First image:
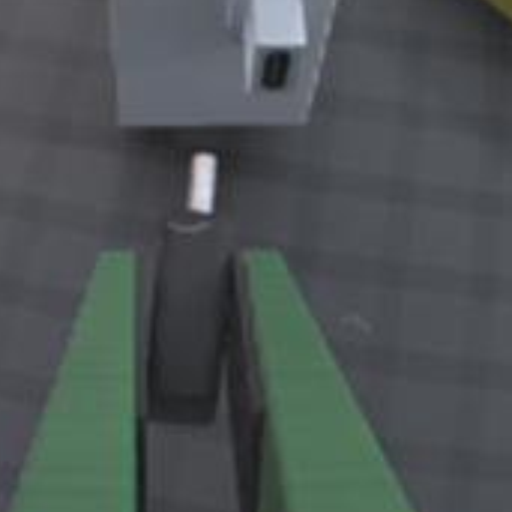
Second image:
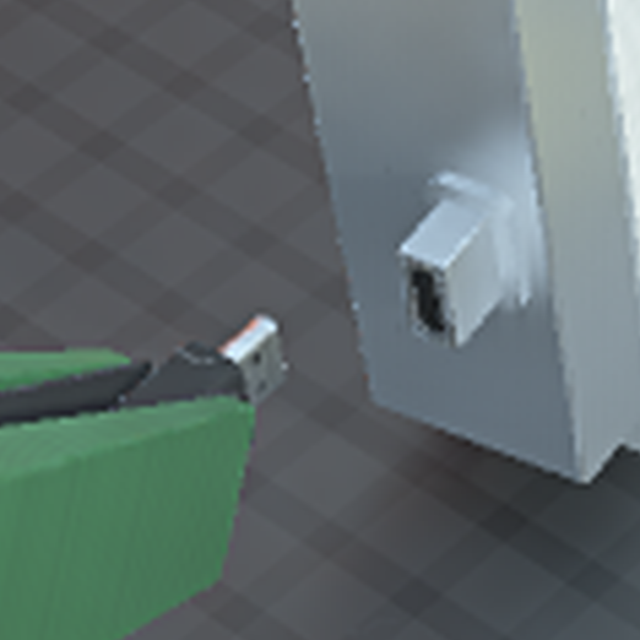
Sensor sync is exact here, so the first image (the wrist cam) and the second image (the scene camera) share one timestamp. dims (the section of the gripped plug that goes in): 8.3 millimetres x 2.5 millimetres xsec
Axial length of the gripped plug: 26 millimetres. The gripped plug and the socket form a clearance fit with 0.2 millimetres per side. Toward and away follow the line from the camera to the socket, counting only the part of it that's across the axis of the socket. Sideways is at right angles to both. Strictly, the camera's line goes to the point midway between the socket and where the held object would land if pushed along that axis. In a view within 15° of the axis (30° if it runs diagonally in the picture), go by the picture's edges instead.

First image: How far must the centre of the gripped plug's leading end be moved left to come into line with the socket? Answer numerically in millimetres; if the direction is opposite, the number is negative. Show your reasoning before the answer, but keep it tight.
Tip at [202, 171], socket at [275, 70]
Gap along the axis ≈ 13.1 mm
Pushed straight in, it lands at [199, 62]
Its miss has a component of 75.7 px left
Scale that way ≈ 9.13 px/mm
Offset = 75.7 / 9.13 = 8.3 mm
Answer: -8.3
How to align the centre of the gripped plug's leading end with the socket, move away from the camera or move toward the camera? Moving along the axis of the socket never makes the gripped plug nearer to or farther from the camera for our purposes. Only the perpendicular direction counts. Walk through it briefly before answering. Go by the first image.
The first image: tip at [202, 171], socket at [275, 70]
The second image: tip at [272, 347], socket at [427, 301]
Let g be the gap along the axis, d the offset away from the first image's camera, and s the offset to the right in the first image
s ≈ -8.3 mm
In the first image it looks 9.9 mm out along the axis: 0.87 g + 0.5 d + 0.02 s = 9.9
In the second image it looks -8.2 mm across the axis (right is positive): 0.63 d + 0.78 s = -8.2
Solving: g = 13.1 mm, d = -2.7 mm
Answer: away
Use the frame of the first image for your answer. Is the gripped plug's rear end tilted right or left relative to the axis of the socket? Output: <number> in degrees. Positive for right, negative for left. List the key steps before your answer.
Tip at [202, 171]
20 mm back along its center line: [185, 354]
If it were straight, that would be at [207, 357]
The difference has a component of 20.6 px left
At about 10.55 px/mm, that's 20.6 / 10.55 = 2.0 mm
Its rear end leans asin(2.0 / 20) = 6° that way, so its tip points right
Answer: -6
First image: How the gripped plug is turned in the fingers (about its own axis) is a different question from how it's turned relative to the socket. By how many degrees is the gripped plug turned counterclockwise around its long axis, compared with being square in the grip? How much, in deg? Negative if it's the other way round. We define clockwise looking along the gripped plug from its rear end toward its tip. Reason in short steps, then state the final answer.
Across its tip, its midline runs from [190, 170] to [214, 172]
Square in the fingers, that would run from [190, 170] to [214, 172]
So it's rolled about 0°
Answer: 0
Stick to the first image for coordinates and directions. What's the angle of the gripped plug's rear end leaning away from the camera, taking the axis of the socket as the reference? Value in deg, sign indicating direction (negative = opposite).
-3
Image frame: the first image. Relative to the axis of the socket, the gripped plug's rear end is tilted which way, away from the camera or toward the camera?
toward
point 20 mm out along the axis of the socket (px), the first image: [286, 238]
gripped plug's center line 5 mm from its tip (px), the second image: [237, 379]
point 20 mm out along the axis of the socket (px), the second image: [308, 439]
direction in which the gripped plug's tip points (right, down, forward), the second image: [0.57, -0.56, 0.60]
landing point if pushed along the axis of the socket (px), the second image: [351, 259]
